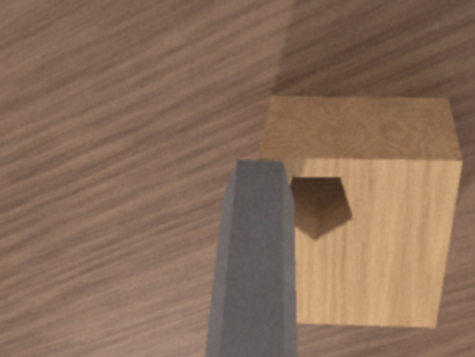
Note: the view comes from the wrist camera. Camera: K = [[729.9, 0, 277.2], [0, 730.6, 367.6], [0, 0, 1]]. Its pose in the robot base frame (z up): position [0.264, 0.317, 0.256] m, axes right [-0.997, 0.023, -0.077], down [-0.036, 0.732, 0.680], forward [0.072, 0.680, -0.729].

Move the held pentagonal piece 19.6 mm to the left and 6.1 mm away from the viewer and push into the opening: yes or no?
No. That move goes the wrong way. Swing the held pentagonal piece's rear end 4° to the left, pivoting on its leading end. Roll it 5° anticlockwise, as seen from its rear end. Move the held pentagonal piece 19.6 mm to the right and 6.1 mm away from the viewer. Then slide it straight in.
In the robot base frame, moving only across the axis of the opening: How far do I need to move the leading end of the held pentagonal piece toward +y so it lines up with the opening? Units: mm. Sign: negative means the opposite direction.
8.6
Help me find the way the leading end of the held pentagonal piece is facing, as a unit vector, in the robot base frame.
[0.07, 0.00, -1.00]
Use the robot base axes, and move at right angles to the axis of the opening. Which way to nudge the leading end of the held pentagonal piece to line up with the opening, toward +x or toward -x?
-x
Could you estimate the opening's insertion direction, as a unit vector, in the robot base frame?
[0.00, 0.00, -1.00]
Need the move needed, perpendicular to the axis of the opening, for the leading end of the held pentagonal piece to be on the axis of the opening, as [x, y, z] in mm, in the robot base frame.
[-18.6, 8.6, 0.0]
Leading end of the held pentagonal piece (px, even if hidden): [259, 186]
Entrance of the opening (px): [316, 206]
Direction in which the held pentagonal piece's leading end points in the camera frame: [0.00, -0.68, 0.73]
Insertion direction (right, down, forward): [0.08, -0.68, 0.73]
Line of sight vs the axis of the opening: 31°
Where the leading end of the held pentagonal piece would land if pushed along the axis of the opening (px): [259, 182]
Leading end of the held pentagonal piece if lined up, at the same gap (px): [315, 211]
